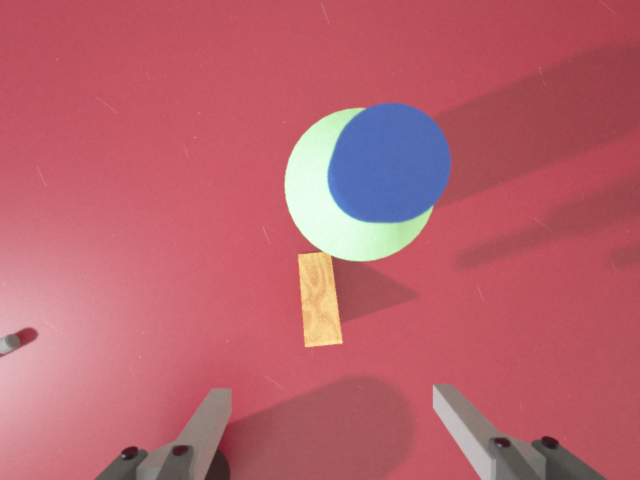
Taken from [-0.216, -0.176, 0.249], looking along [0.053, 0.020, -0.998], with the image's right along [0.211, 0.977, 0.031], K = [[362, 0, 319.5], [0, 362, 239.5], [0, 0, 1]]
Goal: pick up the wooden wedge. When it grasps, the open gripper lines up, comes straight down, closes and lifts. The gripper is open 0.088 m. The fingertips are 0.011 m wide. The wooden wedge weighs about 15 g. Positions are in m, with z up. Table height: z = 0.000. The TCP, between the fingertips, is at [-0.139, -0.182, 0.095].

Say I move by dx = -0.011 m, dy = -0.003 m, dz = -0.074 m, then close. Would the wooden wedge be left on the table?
No.
